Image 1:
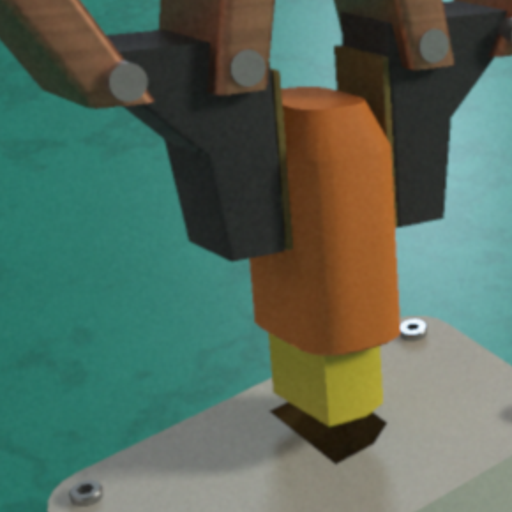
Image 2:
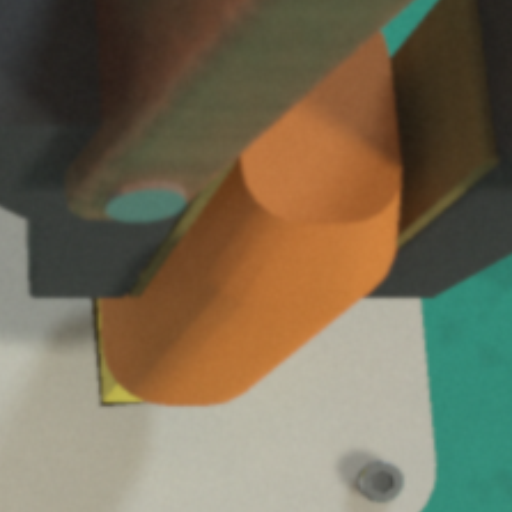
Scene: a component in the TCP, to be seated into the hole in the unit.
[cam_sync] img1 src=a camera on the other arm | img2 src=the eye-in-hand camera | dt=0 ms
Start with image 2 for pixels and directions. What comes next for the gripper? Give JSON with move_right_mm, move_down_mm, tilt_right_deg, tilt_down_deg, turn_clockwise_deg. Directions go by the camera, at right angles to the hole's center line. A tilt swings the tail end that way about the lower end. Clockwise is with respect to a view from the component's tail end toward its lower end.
{"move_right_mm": 0.1, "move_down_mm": -0.8, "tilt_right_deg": -10, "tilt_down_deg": 12, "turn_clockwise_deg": -4}
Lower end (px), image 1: (332, 401)
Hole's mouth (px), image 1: (333, 421)
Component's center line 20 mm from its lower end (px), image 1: (322, 268)
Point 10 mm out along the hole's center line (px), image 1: (325, 365)
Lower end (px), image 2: (147, 326)
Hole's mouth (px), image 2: (145, 322)
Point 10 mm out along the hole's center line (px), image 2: (153, 310)
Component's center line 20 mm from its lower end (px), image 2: (206, 250)
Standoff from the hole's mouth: 4.1 mm
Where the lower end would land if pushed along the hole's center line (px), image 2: (144, 330)
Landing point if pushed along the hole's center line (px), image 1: (335, 424)
